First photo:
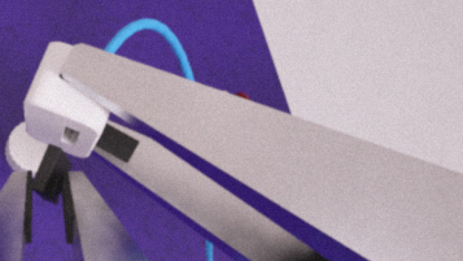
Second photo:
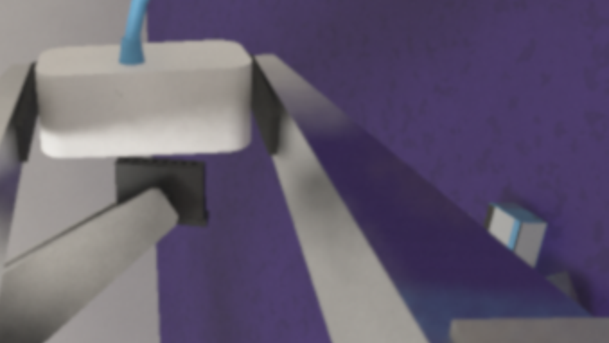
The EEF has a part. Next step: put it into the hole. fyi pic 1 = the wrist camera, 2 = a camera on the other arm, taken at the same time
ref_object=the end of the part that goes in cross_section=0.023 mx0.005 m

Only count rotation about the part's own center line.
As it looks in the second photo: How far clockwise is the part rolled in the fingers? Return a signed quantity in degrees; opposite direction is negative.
+14
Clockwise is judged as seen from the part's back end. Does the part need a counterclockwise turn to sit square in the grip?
No
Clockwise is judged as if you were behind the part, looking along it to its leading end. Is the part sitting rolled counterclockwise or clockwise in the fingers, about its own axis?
Counterclockwise
